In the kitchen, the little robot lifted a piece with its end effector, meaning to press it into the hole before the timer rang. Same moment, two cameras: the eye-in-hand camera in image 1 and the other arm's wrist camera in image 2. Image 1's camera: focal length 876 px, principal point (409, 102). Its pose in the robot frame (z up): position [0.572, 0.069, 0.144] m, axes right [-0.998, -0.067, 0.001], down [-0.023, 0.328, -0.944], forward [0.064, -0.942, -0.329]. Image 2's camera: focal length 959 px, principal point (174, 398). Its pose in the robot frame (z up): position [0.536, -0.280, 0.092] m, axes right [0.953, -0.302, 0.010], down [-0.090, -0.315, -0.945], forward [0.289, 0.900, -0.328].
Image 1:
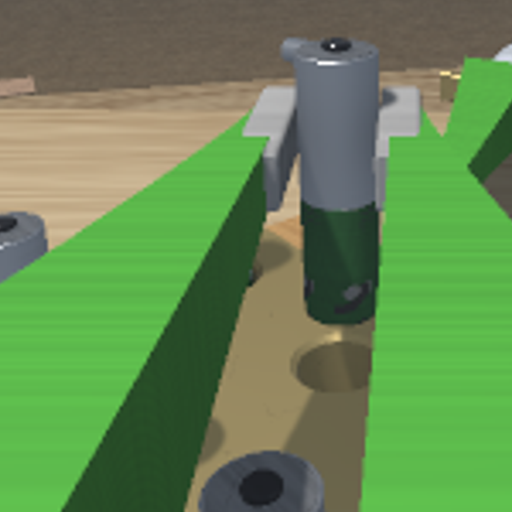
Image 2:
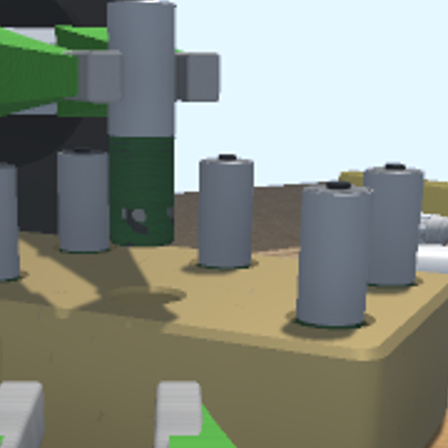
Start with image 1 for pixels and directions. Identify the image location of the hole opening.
(339, 361)
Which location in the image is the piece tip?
(343, 306)
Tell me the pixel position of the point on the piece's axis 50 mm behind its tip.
(336, 48)
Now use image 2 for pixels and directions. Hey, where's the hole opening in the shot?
(146, 294)
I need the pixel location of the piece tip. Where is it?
(142, 242)
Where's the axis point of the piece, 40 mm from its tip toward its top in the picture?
(141, 53)
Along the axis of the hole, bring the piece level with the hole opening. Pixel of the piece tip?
(142, 295)
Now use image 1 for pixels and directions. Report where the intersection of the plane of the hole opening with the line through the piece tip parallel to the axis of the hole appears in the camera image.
(344, 361)
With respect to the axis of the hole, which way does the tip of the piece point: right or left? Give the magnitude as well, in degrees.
0 degrees
